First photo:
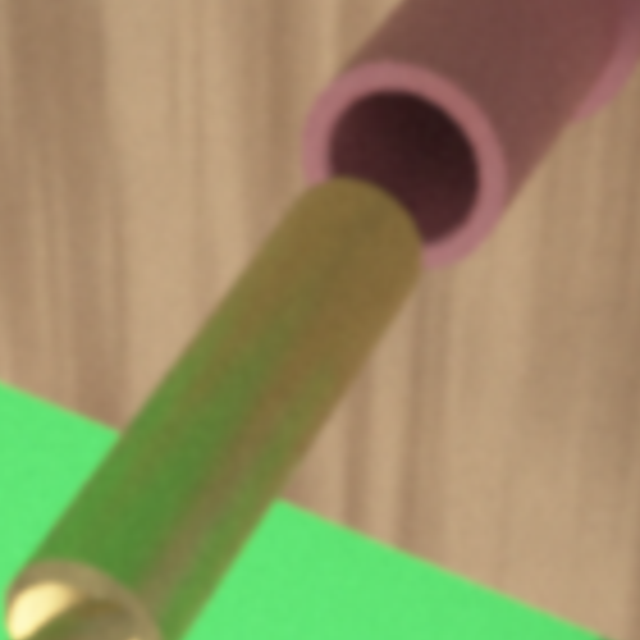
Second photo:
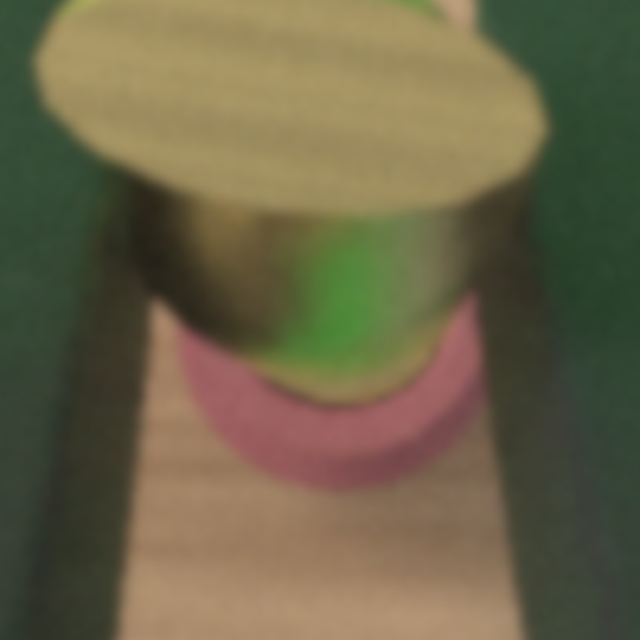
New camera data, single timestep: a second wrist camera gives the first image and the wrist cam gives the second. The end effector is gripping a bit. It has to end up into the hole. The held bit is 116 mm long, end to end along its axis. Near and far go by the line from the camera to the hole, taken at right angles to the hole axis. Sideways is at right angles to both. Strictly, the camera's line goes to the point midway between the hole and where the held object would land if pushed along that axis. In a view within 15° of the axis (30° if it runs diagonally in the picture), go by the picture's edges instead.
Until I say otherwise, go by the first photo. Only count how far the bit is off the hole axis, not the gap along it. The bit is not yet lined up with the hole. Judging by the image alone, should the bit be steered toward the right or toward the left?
Toward the left
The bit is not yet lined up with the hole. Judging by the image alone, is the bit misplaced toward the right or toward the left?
Toward the right
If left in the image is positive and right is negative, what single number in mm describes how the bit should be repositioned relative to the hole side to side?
+0.7 mm
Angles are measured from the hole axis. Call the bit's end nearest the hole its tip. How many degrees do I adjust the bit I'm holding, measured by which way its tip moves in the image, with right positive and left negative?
1.7°
